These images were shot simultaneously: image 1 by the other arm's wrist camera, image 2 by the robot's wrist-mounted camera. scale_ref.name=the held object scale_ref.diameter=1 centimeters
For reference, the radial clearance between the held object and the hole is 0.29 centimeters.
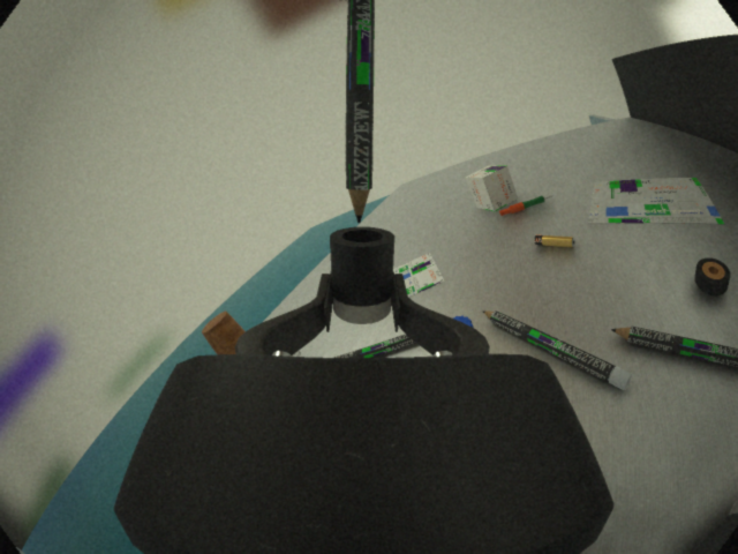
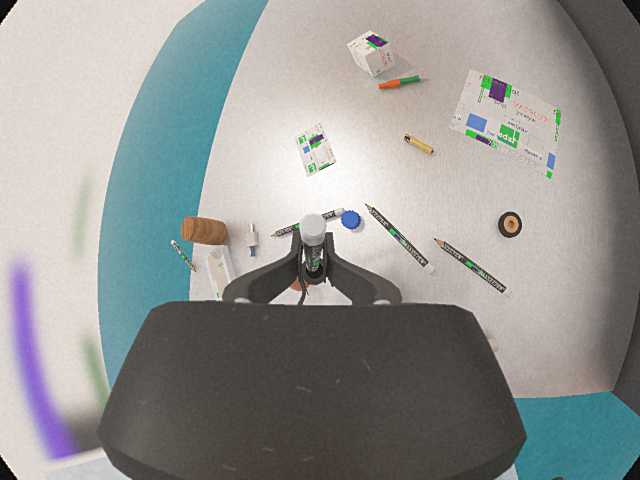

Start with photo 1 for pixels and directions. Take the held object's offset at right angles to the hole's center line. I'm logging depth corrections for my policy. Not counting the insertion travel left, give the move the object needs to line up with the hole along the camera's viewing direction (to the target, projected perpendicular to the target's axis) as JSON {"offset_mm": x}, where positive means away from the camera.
{"offset_mm": -2.4}
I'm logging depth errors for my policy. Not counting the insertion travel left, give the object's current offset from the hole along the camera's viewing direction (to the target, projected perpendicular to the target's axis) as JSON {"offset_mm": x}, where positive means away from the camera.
{"offset_mm": 2.4}
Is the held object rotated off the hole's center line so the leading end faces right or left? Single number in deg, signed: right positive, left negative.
0
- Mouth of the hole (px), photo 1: [362, 235]
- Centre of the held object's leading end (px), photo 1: [359, 222]
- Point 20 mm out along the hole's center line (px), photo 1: [362, 183]
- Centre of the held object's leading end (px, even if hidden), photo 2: [312, 267]
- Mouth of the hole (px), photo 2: [314, 270]
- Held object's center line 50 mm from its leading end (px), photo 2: [312, 259]
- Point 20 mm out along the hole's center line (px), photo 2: [314, 267]
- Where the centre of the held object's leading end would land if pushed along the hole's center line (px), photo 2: [312, 268]
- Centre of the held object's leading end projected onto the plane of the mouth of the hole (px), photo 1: [359, 233]
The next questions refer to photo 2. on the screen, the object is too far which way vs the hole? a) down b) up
b
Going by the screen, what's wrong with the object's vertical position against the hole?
It's high
